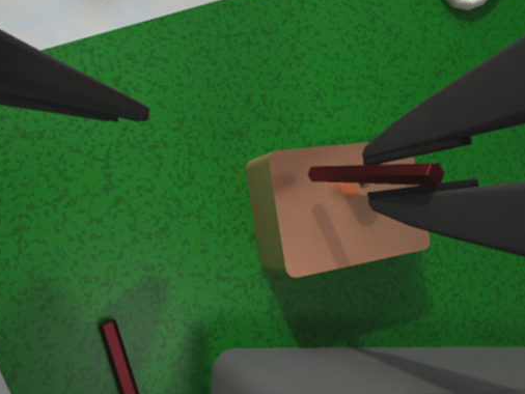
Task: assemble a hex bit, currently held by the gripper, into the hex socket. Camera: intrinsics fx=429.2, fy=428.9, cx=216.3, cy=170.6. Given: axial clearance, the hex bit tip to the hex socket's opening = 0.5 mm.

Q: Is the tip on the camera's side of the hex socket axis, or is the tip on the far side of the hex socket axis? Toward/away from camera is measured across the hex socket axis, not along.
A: camera's side
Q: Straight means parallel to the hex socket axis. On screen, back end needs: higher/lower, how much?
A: Higher, 8°
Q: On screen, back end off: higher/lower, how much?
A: Lower, 8°
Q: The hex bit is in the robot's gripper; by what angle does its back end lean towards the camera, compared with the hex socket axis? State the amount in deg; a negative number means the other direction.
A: 2
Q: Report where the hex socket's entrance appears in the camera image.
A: (364,180)
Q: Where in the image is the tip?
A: (314,173)
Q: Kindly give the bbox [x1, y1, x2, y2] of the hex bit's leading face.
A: [307, 166, 321, 181]
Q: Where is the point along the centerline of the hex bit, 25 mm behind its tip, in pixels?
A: (357,174)
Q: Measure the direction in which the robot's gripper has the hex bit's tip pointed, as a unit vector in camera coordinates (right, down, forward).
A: [-0.35, 0.00, 0.94]
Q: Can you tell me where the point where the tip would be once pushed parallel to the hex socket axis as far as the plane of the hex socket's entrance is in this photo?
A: (313,174)
